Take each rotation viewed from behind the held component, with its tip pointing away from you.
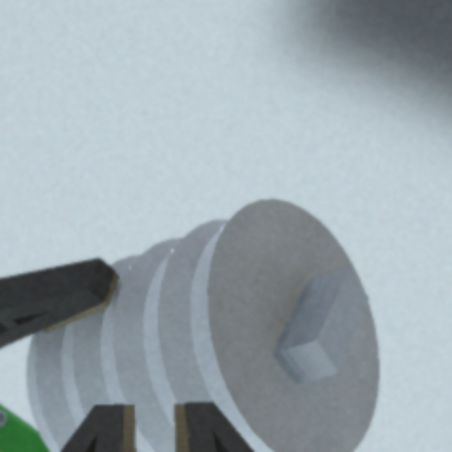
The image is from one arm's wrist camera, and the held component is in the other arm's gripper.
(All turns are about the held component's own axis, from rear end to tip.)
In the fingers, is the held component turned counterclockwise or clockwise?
counterclockwise
